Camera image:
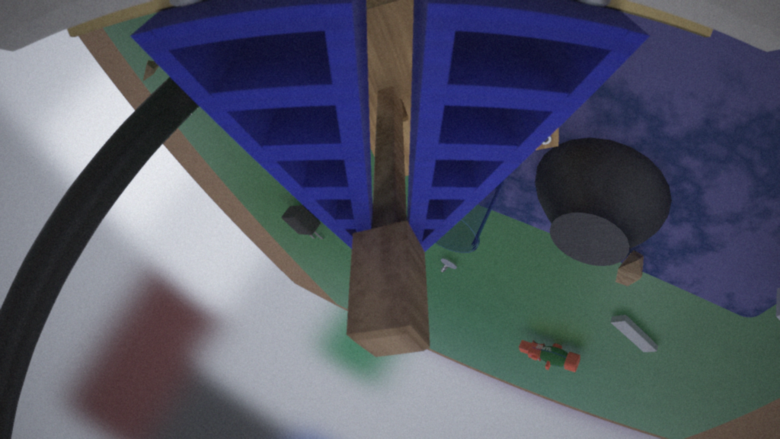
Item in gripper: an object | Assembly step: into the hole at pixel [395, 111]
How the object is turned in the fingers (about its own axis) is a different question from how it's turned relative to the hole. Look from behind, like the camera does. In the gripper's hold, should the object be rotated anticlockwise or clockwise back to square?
It should be rotated clockwise by 21 degrees.

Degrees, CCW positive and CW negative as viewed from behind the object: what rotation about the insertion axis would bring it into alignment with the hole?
-4°

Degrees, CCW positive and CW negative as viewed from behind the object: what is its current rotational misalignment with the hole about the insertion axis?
4°

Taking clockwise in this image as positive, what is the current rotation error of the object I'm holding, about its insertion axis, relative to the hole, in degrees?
-4°

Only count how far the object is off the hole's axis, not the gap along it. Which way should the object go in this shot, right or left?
It should go right.

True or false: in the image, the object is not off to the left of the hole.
False

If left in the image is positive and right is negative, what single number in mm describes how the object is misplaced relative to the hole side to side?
+2 mm

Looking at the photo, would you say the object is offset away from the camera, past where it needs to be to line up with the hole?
No
